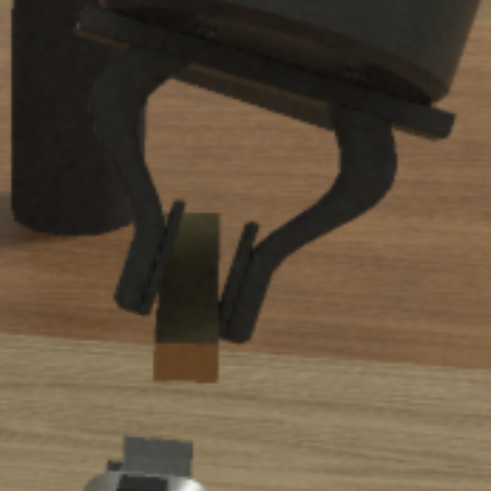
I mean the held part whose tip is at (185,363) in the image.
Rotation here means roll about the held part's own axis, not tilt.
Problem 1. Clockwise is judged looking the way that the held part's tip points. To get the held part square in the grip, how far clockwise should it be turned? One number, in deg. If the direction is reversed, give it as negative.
-18
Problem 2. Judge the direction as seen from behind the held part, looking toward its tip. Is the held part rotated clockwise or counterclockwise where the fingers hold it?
Clockwise
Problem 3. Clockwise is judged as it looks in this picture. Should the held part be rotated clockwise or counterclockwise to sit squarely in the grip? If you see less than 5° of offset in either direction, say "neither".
Clockwise
